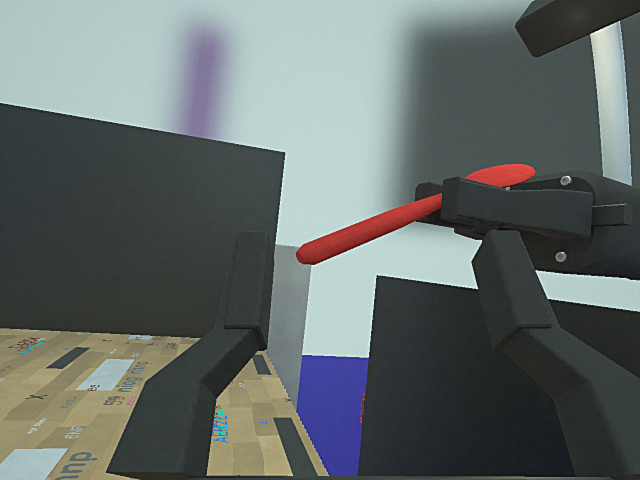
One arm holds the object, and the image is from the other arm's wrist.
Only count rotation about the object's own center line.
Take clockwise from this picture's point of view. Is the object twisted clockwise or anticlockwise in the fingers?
Clockwise
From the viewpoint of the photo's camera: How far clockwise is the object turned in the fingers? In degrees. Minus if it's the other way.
16
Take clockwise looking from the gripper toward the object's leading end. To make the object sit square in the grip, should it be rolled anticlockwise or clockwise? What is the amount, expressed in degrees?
16° clockwise
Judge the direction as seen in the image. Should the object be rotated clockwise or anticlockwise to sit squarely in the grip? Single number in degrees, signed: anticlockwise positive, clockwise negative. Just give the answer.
16
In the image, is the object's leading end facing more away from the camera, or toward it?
Toward
